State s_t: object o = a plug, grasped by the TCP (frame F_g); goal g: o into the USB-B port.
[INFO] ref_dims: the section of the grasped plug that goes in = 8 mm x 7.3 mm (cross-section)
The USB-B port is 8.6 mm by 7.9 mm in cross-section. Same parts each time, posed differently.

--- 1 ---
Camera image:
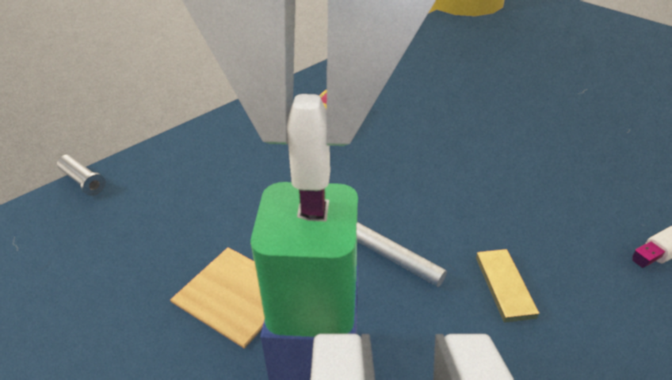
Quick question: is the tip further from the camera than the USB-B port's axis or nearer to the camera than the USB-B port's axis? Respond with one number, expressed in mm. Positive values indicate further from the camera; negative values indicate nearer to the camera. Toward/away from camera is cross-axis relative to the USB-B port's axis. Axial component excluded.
0.0
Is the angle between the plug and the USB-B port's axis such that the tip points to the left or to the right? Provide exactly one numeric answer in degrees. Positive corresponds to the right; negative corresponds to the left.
0.0
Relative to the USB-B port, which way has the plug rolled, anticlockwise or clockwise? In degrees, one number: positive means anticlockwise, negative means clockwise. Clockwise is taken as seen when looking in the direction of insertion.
0.0
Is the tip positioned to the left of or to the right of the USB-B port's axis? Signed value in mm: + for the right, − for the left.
0.0
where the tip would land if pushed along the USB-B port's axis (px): [313, 209]
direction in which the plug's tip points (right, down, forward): [0.01, 0.76, 0.66]
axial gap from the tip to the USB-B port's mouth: 1.2 mm

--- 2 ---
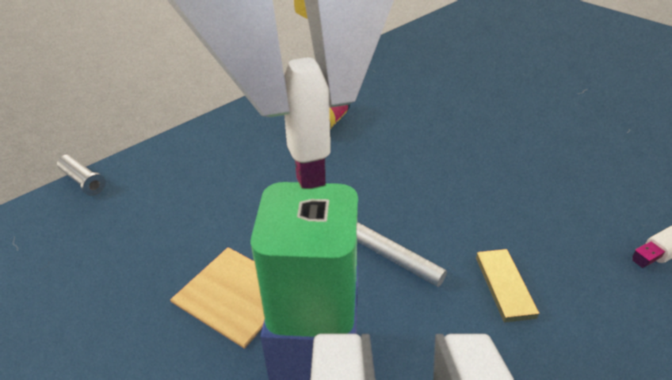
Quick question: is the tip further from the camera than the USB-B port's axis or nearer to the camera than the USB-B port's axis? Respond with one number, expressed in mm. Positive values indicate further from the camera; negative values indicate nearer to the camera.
+0.1
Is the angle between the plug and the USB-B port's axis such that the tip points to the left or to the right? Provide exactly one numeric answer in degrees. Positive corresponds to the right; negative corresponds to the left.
0.0
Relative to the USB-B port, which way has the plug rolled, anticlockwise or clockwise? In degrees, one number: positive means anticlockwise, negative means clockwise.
+22.9
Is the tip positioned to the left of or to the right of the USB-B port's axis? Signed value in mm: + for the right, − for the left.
-0.3
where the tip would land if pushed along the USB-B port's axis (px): [312, 209]
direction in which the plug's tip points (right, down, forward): [0.01, 0.76, 0.66]
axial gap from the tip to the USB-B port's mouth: 11.9 mm

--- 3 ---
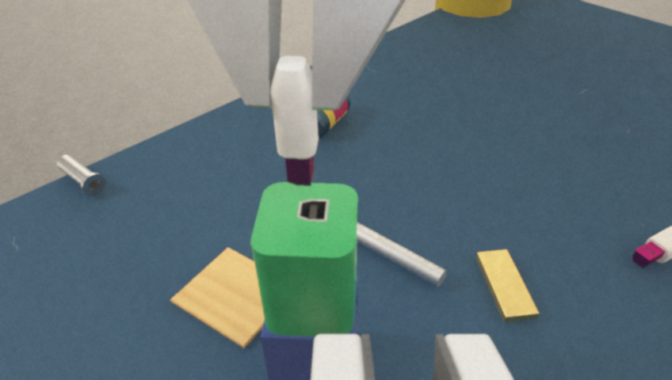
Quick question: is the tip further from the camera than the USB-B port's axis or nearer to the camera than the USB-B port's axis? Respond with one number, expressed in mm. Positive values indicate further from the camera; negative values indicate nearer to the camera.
+1.2
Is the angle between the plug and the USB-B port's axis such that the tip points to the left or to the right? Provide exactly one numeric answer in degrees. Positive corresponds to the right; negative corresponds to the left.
+0.3
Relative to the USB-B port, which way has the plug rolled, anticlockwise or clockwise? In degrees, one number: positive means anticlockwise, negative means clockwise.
-1.4
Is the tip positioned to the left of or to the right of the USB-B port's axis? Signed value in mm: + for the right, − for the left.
-3.1
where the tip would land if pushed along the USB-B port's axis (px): [303, 207]
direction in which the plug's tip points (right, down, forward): [0.01, 0.73, 0.68]
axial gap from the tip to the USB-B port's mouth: 12.8 mm

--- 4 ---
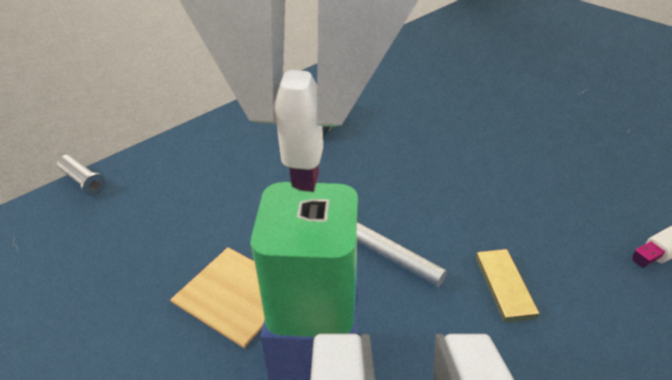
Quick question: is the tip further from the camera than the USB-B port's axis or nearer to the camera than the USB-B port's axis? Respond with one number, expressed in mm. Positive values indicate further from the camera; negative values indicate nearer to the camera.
+1.0
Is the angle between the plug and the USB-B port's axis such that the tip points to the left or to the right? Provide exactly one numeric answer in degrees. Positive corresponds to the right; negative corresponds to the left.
+0.6
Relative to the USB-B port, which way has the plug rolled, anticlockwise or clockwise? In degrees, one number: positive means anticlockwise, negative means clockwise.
-5.5
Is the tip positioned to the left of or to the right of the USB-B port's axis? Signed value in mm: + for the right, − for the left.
-2.0
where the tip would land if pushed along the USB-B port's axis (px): [306, 208]
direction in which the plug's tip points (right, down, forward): [0.01, 0.65, 0.76]
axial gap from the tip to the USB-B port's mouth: 11.0 mm

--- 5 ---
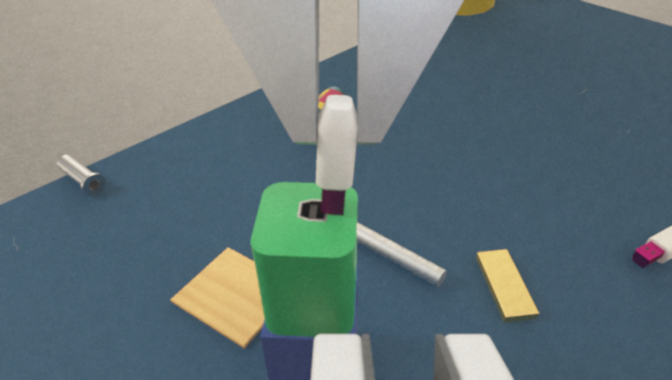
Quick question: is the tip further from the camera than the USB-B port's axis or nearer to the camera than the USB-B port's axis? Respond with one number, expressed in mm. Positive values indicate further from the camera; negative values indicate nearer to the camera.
+0.6
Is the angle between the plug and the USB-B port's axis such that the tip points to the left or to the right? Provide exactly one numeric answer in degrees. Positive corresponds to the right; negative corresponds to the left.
-3.9
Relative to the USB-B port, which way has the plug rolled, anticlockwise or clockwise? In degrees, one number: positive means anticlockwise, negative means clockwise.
+2.4
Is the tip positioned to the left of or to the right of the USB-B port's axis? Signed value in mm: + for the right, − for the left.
+6.2
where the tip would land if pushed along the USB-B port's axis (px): [332, 207]
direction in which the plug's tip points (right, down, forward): [-0.05, 0.75, 0.65]
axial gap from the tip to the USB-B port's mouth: 0.4 mm

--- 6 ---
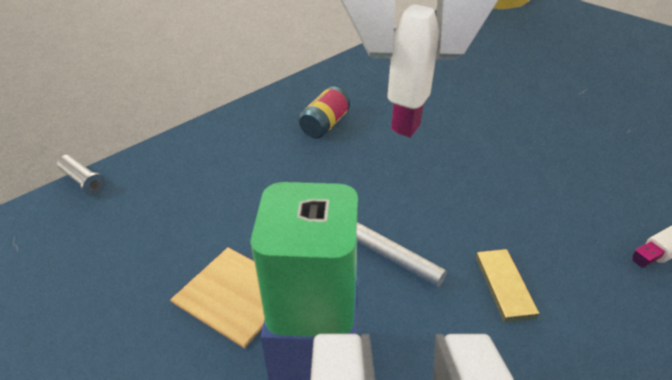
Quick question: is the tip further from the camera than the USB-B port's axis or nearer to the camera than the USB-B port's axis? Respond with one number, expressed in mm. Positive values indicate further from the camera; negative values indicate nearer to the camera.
+18.0
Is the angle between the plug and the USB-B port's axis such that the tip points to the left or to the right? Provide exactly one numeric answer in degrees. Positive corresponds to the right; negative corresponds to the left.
-1.2
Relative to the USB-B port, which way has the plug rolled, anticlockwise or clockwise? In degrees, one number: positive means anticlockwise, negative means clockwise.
-25.4
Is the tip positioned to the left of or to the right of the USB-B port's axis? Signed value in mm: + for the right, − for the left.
+28.7
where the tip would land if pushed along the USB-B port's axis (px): [400, 175]
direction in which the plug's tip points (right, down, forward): [-0.01, 0.72, 0.69]
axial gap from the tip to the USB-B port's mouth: 19.6 mm

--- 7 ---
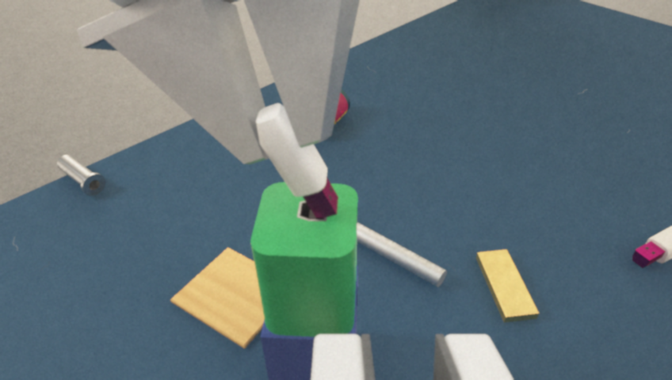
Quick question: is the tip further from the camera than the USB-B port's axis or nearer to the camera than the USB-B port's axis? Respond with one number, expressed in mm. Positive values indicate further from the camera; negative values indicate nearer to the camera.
-1.5
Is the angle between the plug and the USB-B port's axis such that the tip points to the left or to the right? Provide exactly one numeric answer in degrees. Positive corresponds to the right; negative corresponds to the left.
+22.9
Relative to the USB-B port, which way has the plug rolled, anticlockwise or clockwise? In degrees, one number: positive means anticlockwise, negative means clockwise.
0.0
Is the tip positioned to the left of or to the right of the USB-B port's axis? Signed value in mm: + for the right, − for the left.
+4.5
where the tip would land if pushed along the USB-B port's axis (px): [327, 212]
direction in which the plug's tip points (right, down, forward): [0.40, 0.69, 0.60]
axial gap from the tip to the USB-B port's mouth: 1.5 mm
